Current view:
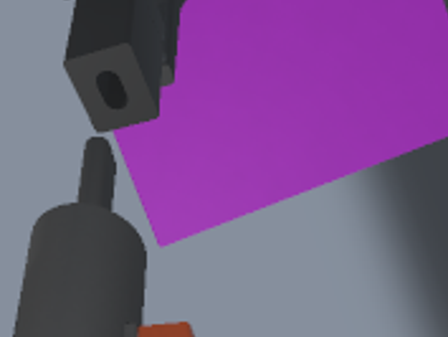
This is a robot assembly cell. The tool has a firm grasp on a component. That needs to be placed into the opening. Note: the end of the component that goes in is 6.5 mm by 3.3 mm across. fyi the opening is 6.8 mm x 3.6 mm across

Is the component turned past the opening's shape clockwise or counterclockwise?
clockwise

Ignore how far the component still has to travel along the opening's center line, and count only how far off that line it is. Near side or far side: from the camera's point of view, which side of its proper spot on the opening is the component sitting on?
Near side

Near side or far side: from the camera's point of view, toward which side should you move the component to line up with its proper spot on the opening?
Far side

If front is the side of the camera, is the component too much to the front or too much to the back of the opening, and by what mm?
Too much to the front, 2.7 mm.

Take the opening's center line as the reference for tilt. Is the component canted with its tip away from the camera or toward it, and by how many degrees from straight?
Tip toward the camera, 4°
